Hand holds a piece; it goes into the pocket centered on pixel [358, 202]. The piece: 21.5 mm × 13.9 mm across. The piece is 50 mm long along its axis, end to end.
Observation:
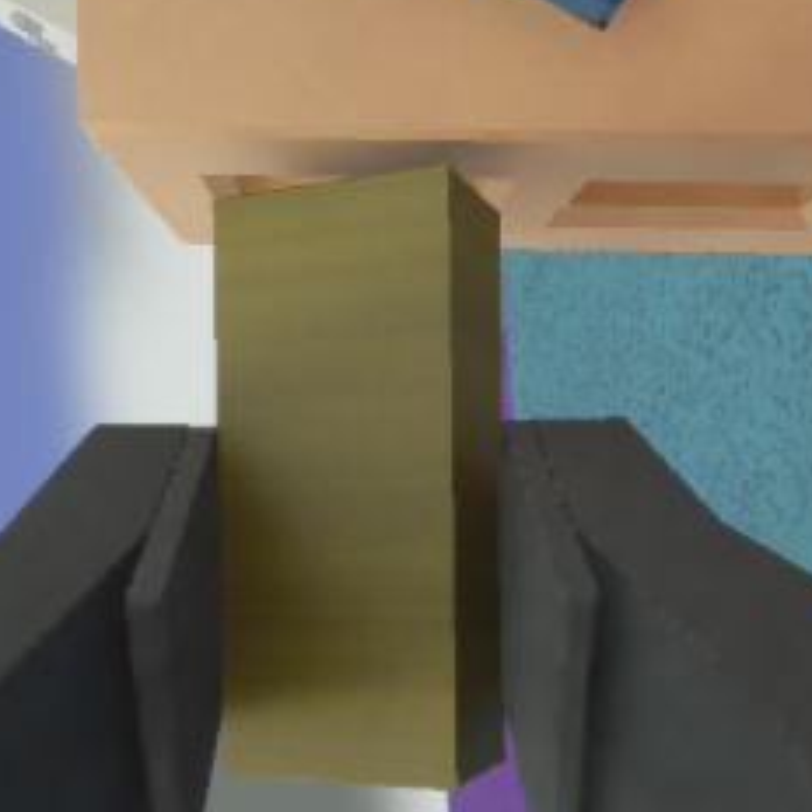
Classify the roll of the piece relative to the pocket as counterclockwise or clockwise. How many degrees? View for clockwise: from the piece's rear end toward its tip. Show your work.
Across its tip, its midline runs from (251, 219) to (475, 185)
Matched to the pocket, that would run from (236, 204) to (481, 201)
So it's rolled about 24° counterclockwise
So: 24° counterclockwise
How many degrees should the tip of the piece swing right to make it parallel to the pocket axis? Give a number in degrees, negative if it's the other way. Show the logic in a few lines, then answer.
Tip at (358, 203)
30 mm back along its center line: (363, 544)
If it were straight, that would be at (353, 543)
The difference has a component of 9.7 px right
At about 11.2 px/mm, that's 9.7 / 11.2 = 0.9 mm
Its rear end leans asin(0.9 / 30) = 2° that way, so its tip points left
So: 2
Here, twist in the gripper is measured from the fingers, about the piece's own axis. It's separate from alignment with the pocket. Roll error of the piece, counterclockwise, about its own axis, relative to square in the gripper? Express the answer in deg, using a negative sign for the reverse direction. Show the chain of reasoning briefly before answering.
Across its tip, its midline runs from (251, 219) to (475, 185)
Square in the fingers, that would run from (236, 204) to (481, 201)
So it's rolled about 24° counterclockwise
So: 24
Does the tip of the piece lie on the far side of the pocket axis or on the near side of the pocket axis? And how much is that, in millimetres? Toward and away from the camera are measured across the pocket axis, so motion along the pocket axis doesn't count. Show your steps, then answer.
Tip at (358, 203), pocket at (358, 202)
Gap along the axis ≈ 3.7 mm
Pushed straight in, it lands at (359, 159)
Its miss has a component of 42.6 px to the near side
Scale that way ≈ 2.43 px/mm
Offset = 42.6 / 2.43 = 17.5 mm
So: 17.5 mm to the near side
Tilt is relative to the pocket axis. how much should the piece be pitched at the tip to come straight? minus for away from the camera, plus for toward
+5°
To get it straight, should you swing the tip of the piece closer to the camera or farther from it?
closer
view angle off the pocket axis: 78°
